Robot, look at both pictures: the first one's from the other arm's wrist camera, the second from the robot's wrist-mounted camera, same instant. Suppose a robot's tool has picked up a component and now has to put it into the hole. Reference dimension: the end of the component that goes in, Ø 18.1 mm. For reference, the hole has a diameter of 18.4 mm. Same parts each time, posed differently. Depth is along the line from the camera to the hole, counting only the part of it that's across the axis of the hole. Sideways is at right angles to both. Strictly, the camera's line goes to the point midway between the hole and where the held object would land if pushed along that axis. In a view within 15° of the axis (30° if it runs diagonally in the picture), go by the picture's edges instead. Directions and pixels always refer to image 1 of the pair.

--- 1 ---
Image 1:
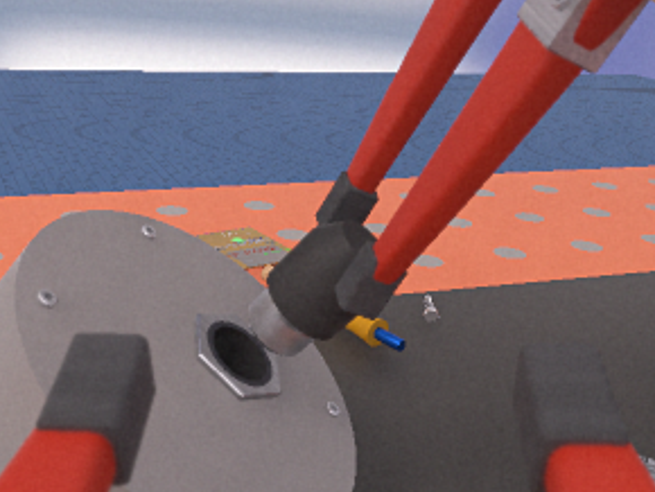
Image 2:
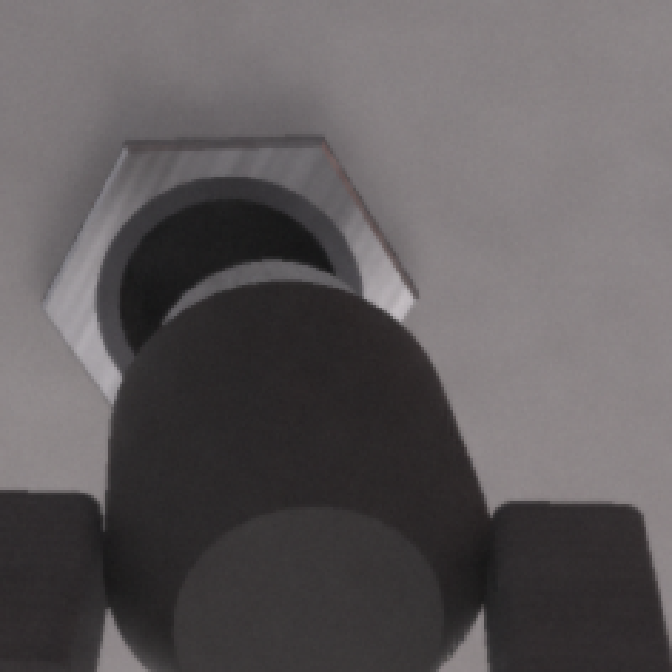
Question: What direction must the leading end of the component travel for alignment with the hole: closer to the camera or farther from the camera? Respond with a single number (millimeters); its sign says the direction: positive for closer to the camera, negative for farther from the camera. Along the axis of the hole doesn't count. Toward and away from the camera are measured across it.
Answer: -2.4
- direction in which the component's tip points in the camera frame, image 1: [-0.65, 0.60, 0.47]
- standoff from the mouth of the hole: 12.0 mm

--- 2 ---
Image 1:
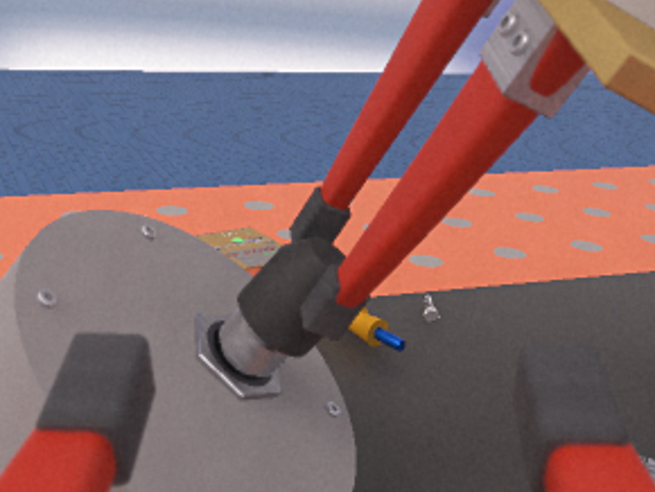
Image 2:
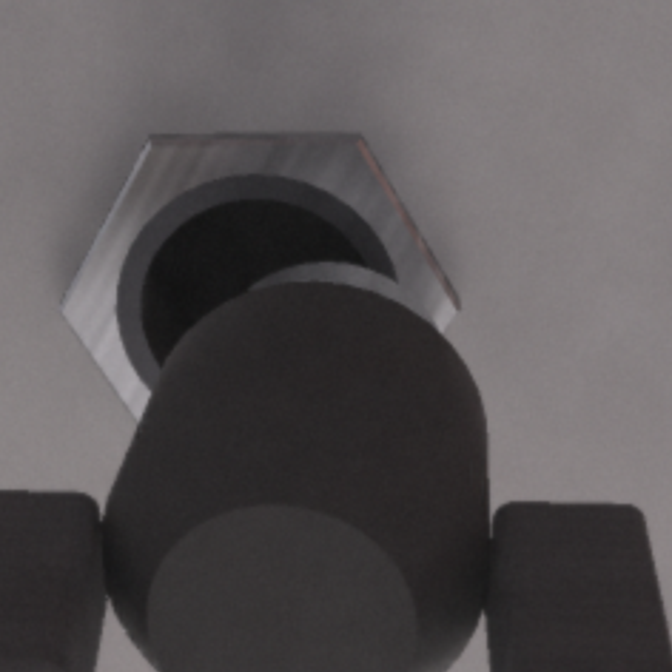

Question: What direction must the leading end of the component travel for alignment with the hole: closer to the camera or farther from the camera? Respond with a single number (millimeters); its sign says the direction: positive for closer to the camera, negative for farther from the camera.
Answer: -6.3
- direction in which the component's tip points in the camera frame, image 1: [-0.64, 0.67, 0.38]
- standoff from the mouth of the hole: 3.4 mm

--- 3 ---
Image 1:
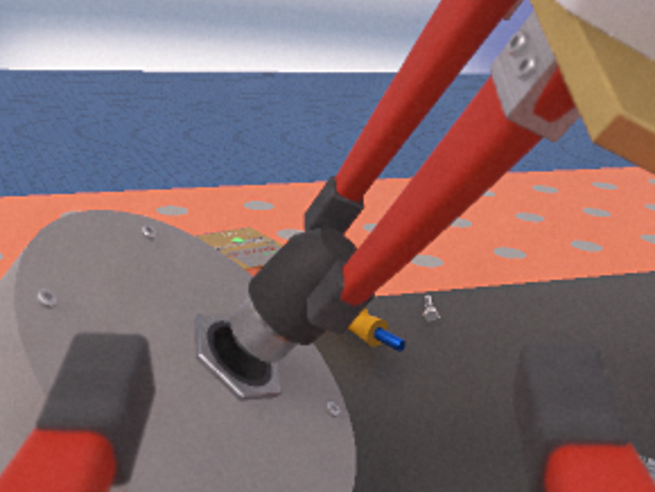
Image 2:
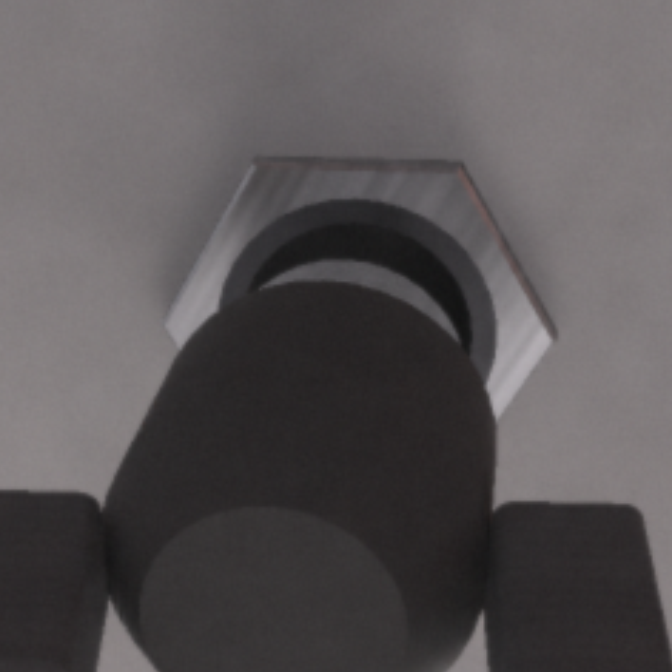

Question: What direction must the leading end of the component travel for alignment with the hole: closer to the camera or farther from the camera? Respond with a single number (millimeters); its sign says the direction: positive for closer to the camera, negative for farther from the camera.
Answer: 0.0
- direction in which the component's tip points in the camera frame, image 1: [-0.64, 0.63, 0.44]
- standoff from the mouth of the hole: 5.2 mm
